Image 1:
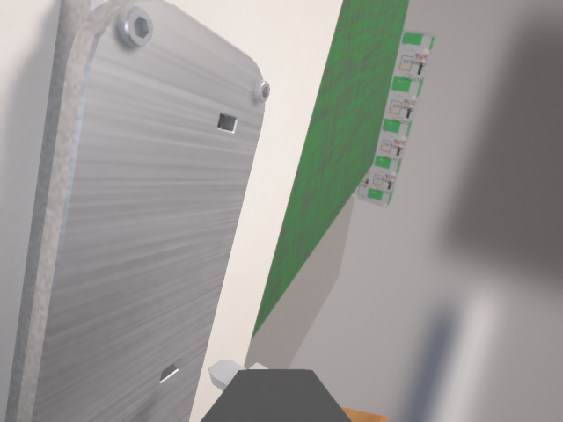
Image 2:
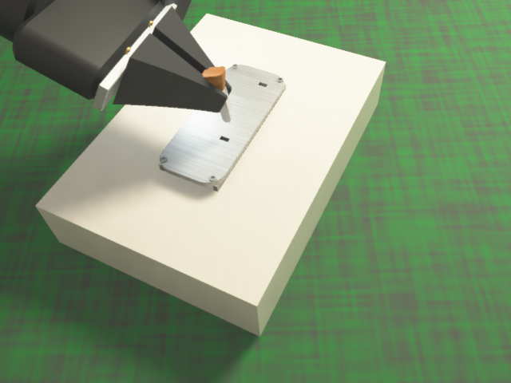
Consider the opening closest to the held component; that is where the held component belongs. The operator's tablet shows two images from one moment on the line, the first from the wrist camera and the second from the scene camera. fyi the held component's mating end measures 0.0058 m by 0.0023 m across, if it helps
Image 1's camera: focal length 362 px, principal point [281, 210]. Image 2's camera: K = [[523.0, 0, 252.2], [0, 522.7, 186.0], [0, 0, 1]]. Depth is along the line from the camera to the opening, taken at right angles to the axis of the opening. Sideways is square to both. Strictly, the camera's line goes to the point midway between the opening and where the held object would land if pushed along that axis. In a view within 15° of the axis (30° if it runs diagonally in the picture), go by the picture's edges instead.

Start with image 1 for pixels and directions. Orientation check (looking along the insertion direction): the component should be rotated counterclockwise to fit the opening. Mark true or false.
False
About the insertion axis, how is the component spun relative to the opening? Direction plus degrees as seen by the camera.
CCW 13.7°
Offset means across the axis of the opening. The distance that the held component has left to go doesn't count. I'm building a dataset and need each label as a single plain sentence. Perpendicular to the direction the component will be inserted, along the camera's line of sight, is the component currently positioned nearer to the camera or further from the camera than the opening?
It is positioned nearer to the camera.
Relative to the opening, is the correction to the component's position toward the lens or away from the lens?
Away from the lens
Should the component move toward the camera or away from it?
away
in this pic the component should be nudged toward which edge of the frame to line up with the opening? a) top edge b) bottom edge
b
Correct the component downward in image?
Yes
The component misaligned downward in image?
No
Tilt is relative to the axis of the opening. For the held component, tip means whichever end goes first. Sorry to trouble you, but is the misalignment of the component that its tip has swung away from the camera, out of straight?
Yes
